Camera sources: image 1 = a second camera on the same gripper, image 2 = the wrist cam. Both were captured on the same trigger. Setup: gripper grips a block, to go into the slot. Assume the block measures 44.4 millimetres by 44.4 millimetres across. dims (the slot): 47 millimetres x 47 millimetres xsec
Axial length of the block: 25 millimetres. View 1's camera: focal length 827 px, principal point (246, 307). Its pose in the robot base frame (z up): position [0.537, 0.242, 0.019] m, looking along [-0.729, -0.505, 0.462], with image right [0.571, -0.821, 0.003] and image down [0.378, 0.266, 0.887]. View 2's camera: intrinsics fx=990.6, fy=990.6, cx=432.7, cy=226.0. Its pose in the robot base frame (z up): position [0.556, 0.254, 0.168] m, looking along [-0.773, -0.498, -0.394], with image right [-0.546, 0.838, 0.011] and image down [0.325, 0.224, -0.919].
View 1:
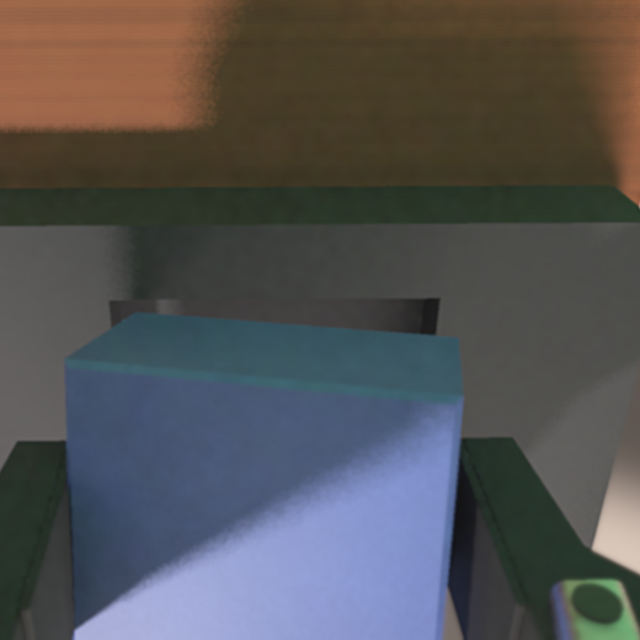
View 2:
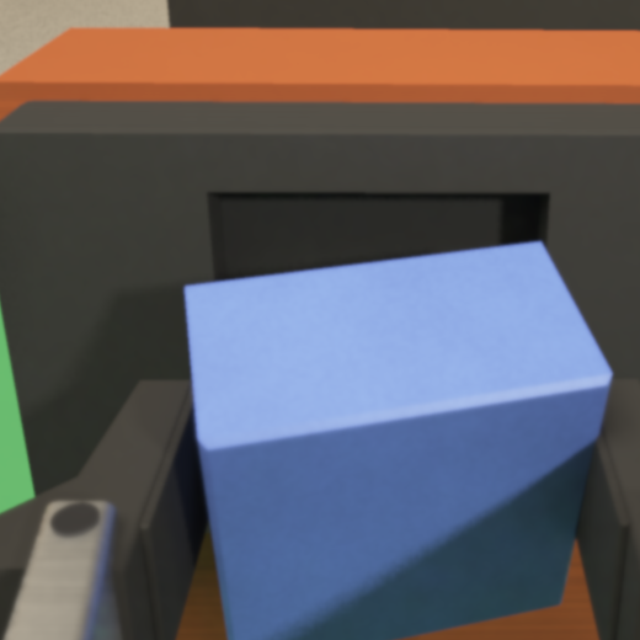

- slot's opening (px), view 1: (272, 434)
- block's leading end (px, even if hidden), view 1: (286, 473)
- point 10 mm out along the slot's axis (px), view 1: (275, 476)
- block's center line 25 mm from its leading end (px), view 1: (247, 562)
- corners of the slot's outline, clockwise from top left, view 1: (108, 300), (440, 298), (411, 547), (131, 549)
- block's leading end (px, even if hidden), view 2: (367, 384)
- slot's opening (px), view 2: (380, 342)
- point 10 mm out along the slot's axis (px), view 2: (378, 378)
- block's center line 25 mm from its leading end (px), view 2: (409, 537)
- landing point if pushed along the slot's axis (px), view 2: (370, 346)
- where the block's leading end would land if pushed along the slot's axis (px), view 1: (282, 430)

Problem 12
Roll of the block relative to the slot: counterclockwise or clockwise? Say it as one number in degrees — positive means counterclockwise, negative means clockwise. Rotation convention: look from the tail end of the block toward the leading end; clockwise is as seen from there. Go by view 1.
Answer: 0

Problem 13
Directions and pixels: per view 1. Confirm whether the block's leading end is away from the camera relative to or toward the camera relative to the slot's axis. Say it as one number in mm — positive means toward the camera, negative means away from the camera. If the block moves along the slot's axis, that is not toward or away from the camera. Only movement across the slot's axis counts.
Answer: 1

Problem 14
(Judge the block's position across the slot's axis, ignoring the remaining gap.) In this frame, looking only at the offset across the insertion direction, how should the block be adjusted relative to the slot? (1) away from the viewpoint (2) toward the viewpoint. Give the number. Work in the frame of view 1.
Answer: 1

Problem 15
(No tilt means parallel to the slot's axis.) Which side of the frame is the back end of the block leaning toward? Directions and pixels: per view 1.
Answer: Left

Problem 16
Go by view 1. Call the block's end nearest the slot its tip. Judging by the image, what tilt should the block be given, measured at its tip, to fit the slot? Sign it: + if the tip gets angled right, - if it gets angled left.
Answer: -12°

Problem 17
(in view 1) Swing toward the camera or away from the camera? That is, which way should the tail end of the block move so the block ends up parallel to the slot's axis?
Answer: away
